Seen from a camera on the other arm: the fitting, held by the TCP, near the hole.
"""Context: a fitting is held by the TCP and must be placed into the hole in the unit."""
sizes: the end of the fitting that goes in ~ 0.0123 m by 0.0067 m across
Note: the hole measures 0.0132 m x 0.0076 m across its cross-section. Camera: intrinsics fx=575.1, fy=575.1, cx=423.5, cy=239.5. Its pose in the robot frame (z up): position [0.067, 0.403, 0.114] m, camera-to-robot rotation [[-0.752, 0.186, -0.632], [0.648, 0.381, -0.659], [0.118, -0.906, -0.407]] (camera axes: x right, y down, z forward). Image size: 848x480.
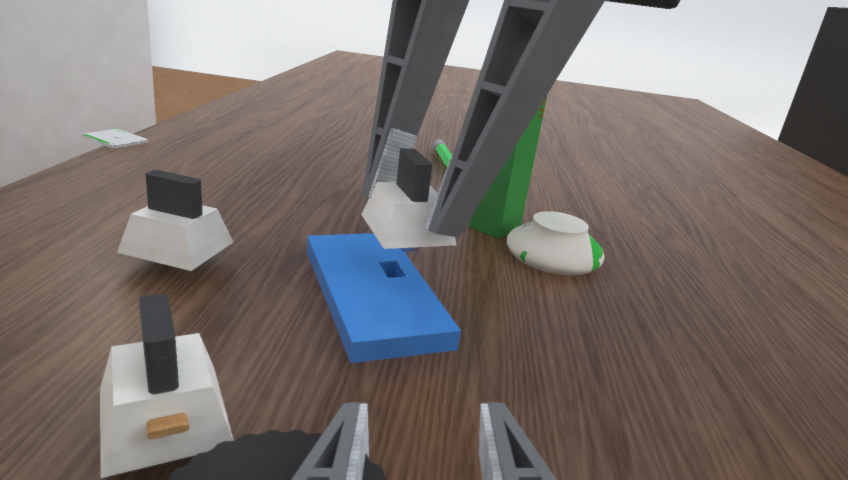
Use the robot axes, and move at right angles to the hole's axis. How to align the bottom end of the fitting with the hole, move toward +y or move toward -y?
-y

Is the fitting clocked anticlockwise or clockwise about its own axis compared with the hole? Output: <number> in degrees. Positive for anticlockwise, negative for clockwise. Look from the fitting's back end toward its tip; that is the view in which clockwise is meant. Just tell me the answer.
0.0

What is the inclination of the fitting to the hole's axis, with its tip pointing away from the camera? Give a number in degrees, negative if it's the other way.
0.0

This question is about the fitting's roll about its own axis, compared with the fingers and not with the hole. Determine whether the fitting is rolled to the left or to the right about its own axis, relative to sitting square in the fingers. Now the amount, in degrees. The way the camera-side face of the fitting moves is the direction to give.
Left, 22.0 degrees

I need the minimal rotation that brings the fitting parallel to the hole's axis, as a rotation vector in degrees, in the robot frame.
[0, 0, 0]

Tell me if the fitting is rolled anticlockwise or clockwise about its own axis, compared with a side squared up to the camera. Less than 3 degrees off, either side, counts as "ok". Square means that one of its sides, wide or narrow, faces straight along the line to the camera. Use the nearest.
Anticlockwise

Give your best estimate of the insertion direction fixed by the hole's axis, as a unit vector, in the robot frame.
[0.00, 0.00, -1.00]

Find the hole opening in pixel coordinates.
(392, 268)

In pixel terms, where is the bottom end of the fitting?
(405, 245)

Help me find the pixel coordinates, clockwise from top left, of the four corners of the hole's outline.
(378, 261), (396, 260), (406, 276), (388, 277)

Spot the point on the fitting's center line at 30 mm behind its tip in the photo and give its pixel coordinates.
(413, 173)

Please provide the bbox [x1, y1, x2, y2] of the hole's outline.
[378, 260, 406, 277]

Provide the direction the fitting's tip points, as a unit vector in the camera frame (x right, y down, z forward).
[-0.12, 0.91, 0.41]

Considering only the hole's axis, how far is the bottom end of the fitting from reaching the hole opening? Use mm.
11 mm

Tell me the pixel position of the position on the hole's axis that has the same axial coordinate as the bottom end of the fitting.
(395, 244)

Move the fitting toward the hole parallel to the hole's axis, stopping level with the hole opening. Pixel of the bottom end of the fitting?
(402, 269)

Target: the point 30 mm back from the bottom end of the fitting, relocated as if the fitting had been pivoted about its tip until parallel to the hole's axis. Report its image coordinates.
(413, 173)

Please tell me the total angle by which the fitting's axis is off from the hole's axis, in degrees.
0.0 degrees
